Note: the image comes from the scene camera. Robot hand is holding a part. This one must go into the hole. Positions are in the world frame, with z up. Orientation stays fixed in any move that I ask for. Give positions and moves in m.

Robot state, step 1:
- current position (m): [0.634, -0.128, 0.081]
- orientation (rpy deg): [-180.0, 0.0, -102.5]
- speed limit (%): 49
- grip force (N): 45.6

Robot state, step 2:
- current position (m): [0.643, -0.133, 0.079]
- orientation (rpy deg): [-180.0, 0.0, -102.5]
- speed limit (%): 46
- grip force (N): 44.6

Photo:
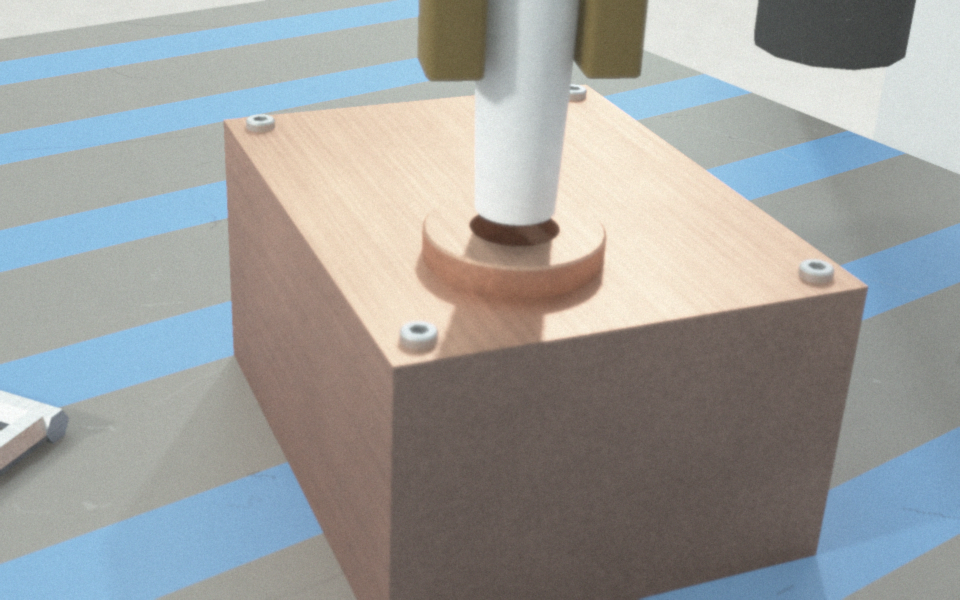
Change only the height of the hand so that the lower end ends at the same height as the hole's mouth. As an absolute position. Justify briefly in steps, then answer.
Now at [0.643, -0.133, 0.079]
Move by [0.000, 0.000, -0.003]
x: 0.643 + 0.000 = 0.643
y: -0.133 + 0.000 = -0.133
z: 0.079 - 0.003 = 0.076
Final answer: [0.643, -0.133, 0.076]
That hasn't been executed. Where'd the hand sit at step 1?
[0.634, -0.128, 0.081]
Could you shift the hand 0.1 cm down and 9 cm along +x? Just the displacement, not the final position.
[0.090, 0.000, -0.001]
